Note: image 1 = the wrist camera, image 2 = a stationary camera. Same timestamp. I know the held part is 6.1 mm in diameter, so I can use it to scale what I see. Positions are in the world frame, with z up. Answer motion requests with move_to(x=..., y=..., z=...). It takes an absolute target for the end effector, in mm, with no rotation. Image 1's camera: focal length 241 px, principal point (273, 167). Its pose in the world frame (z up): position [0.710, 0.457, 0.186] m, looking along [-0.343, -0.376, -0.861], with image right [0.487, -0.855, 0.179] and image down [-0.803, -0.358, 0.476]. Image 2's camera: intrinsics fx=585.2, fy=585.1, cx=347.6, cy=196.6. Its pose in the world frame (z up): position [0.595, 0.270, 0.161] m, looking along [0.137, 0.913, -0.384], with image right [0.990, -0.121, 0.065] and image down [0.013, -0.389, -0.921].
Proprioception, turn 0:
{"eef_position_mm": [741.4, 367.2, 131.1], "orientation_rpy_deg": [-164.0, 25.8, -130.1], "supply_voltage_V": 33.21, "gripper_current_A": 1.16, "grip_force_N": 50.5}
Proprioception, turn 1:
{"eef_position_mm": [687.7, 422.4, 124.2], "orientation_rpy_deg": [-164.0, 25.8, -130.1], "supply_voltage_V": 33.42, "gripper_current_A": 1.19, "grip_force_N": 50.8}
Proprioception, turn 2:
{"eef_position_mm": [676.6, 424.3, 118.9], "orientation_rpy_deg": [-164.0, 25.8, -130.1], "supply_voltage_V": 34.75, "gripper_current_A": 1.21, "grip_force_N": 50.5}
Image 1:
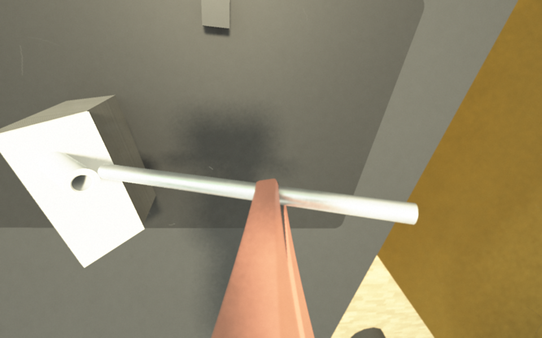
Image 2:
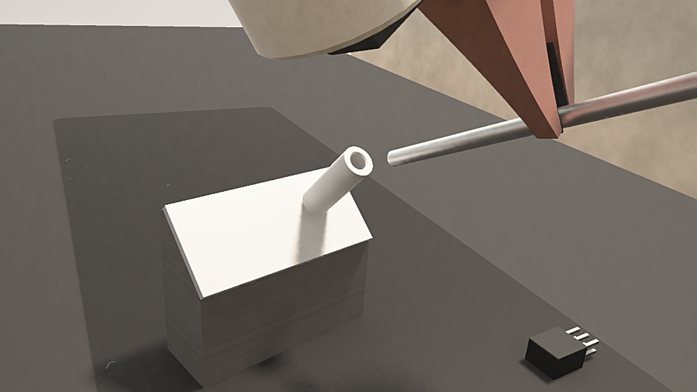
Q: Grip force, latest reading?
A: 50.5 N
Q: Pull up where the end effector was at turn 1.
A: [687.7, 422.4, 124.2]
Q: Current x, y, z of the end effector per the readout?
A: [676.6, 424.3, 118.9]
